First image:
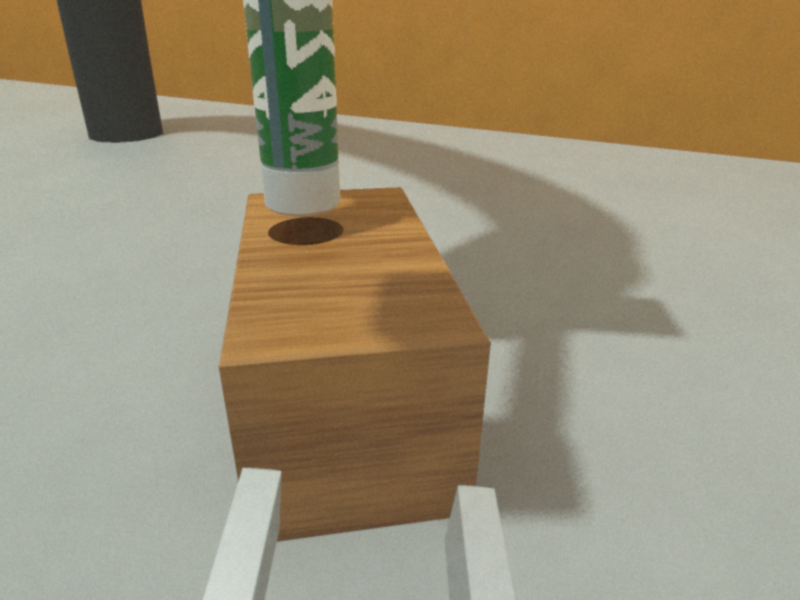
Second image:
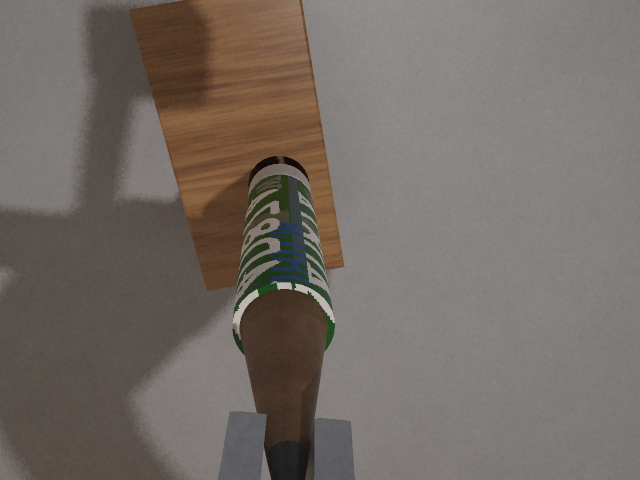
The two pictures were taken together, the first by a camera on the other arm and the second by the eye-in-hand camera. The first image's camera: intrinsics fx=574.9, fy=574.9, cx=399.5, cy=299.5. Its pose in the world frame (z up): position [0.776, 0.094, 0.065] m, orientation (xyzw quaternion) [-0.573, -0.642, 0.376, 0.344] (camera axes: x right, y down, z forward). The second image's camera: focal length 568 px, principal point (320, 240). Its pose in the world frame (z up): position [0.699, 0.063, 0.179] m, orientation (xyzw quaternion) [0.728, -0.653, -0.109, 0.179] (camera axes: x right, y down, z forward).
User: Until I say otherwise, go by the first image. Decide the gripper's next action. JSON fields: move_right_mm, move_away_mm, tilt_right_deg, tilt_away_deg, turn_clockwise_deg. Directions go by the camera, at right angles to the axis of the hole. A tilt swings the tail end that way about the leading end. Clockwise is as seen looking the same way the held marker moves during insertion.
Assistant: {"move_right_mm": 0.3, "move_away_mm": 0.0, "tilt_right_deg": 0, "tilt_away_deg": 0, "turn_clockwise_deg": 0}
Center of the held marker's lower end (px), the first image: (303, 204)
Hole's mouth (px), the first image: (306, 230)
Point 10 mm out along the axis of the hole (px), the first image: (303, 192)
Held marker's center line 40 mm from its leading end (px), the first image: (290, 26)
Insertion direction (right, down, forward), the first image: [-0.01, 0.88, 0.48]
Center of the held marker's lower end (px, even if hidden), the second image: (279, 192)
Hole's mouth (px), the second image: (278, 185)
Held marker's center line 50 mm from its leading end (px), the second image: (282, 266)
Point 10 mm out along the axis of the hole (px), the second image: (279, 196)
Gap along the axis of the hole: 0.0069 m
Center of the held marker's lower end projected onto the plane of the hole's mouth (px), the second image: (279, 185)
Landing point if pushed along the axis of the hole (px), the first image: (305, 230)

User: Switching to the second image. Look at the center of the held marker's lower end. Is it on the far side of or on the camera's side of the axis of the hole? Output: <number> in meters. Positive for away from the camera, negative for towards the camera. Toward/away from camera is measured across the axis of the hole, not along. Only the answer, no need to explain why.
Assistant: -0.0001
